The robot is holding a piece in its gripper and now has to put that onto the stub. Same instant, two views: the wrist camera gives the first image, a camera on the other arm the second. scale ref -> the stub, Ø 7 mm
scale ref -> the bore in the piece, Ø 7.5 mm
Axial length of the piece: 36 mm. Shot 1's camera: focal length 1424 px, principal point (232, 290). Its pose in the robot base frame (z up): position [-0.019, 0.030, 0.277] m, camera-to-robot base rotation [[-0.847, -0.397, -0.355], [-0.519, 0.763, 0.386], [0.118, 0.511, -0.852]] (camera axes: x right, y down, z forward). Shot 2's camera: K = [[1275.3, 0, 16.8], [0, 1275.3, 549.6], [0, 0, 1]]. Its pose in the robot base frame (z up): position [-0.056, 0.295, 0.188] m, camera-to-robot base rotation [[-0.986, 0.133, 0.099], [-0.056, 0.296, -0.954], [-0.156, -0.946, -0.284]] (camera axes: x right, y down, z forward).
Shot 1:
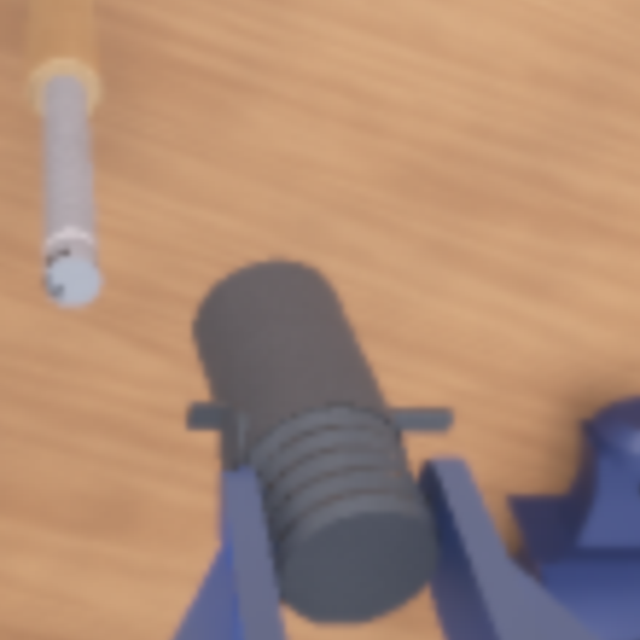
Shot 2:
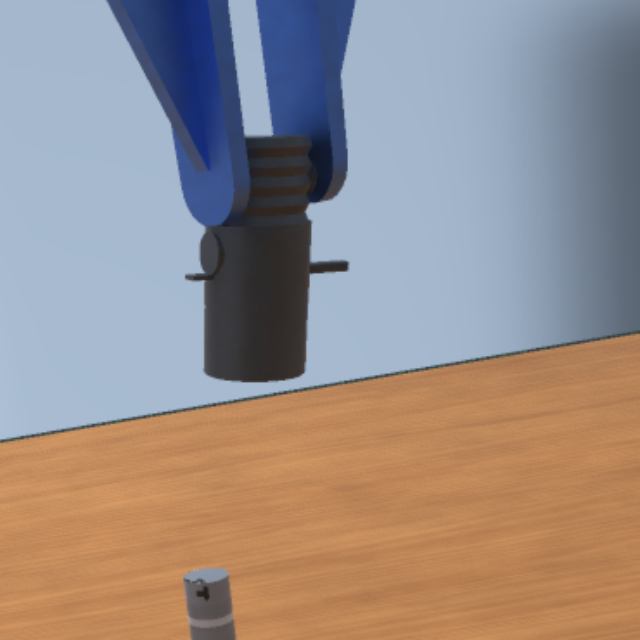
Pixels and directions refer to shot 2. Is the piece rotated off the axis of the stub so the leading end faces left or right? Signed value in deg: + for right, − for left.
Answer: -7
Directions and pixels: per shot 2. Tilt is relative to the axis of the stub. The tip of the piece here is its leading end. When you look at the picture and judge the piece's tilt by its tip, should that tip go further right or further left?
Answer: The tip should go further right.
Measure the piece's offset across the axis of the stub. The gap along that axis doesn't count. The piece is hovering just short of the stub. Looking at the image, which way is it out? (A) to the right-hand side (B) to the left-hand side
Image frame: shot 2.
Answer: A
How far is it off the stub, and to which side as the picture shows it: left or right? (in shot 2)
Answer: 11.0 mm to the right
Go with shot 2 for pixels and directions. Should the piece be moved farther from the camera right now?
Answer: No
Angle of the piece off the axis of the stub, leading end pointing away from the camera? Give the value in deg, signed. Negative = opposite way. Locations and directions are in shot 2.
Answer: 1
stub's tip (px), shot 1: (72, 282)
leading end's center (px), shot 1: (266, 320)
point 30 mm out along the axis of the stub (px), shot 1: (78, 425)
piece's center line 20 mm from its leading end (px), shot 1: (313, 446)
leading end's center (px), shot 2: (254, 372)
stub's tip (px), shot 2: (205, 575)
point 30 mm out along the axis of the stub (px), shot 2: (182, 383)
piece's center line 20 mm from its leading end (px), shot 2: (257, 245)
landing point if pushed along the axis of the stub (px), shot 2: (270, 530)
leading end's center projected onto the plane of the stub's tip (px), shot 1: (236, 204)
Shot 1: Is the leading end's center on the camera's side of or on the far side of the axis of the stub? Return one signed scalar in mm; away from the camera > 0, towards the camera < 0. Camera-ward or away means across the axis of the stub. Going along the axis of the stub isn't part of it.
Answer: -7.6
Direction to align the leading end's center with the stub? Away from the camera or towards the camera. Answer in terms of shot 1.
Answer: away
